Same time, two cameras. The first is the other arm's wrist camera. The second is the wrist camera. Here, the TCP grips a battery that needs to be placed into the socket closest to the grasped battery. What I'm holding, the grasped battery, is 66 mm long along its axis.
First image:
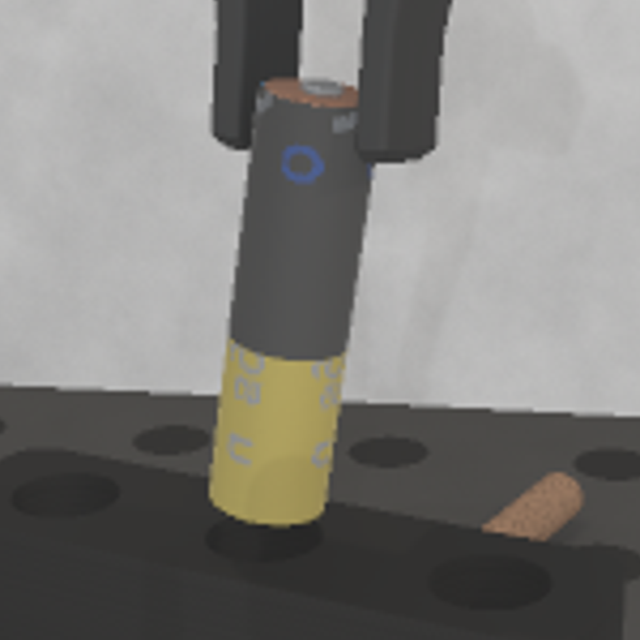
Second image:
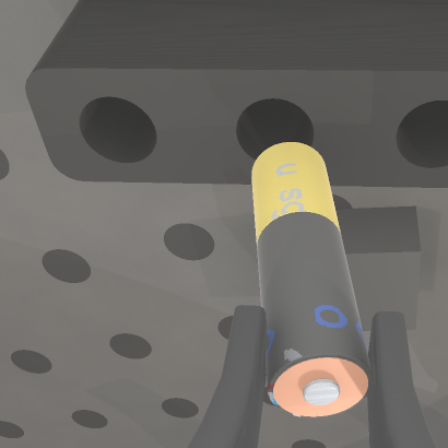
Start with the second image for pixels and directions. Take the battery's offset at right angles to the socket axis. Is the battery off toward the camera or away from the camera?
away from the camera
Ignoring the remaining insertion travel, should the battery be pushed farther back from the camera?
No.
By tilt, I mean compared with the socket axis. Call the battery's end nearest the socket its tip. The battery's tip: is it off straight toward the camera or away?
Away, by 4°.
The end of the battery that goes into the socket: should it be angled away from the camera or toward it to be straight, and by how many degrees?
Toward the camera, 4°
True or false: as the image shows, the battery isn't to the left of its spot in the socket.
True
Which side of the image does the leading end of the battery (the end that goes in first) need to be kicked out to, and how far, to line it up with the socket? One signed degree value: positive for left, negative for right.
-8°
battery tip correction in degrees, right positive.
8
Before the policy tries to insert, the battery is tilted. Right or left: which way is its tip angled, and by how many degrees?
Left, 8 degrees
